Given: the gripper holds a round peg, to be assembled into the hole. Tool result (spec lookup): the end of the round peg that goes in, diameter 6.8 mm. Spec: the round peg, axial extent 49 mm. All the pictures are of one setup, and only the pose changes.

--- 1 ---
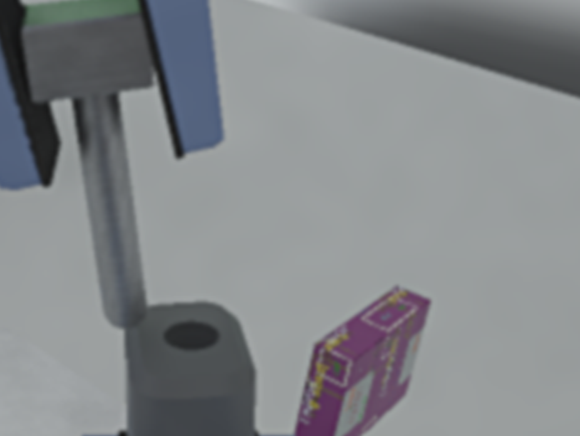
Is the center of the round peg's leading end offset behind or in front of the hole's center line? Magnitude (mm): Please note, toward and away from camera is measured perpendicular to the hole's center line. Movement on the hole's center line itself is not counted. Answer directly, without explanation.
2 mm behind

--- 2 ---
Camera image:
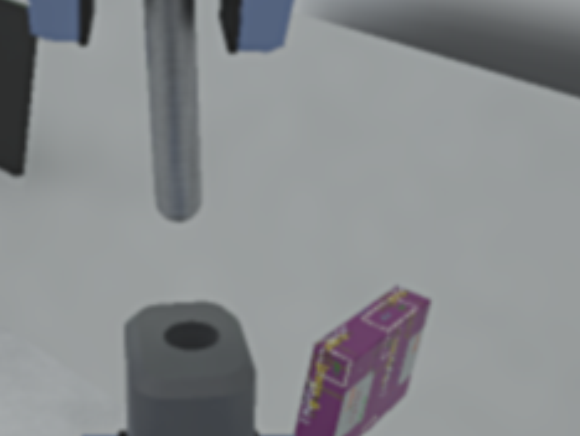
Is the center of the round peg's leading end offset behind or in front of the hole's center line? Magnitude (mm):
0 mm

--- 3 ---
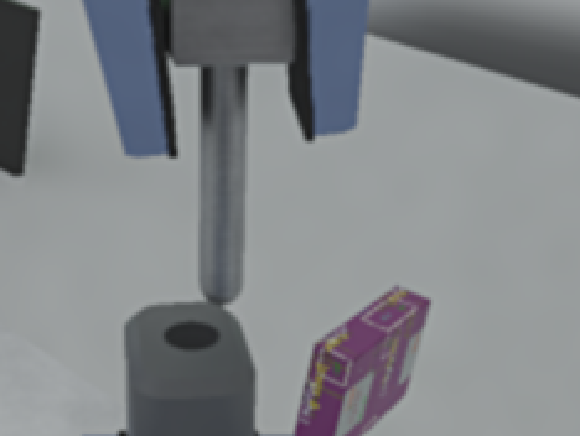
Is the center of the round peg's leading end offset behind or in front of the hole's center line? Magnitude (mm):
2 mm behind

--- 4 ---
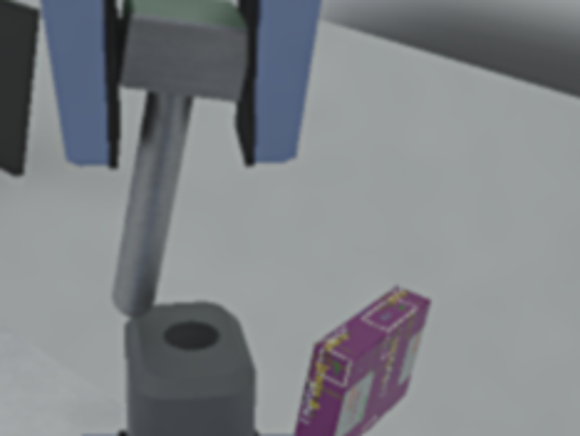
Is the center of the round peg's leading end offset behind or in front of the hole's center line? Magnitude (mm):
5 mm behind

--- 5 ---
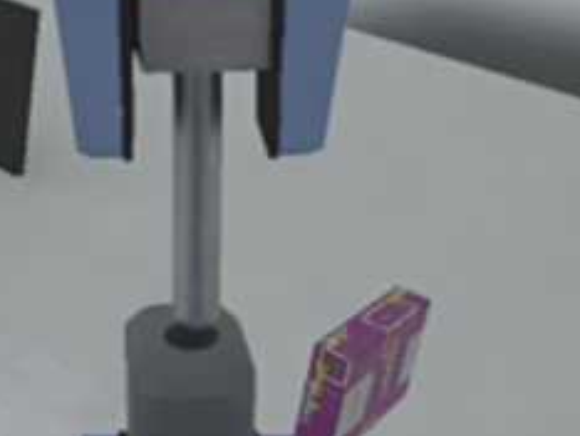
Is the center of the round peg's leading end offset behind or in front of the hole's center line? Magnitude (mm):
6 mm in front

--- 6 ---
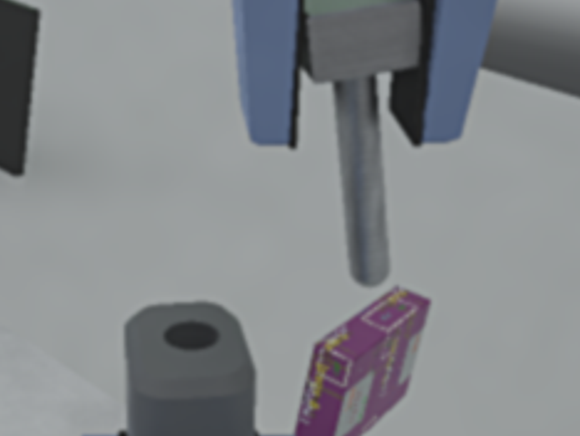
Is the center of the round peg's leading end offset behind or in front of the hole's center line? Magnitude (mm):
19 mm behind

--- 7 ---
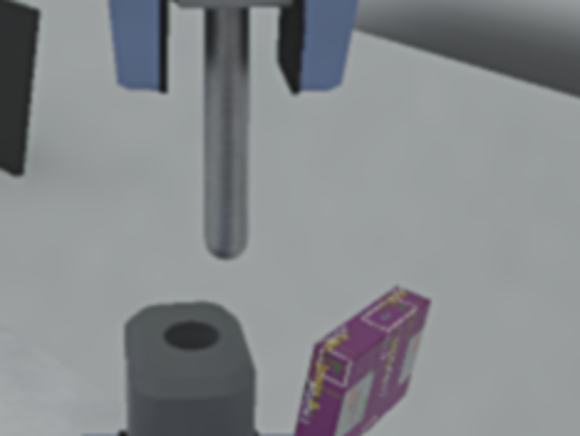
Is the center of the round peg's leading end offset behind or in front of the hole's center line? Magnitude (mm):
6 mm behind

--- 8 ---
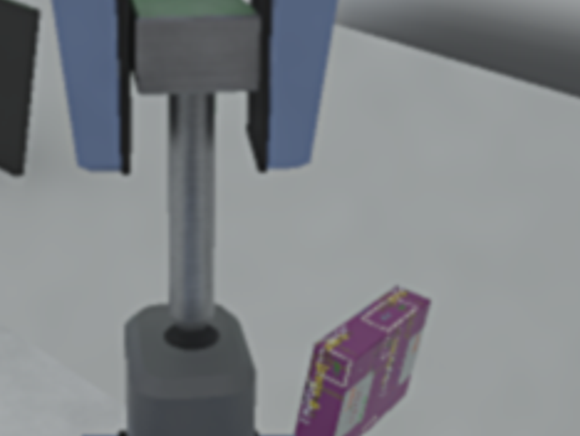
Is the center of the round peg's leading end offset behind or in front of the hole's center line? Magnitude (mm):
0 mm
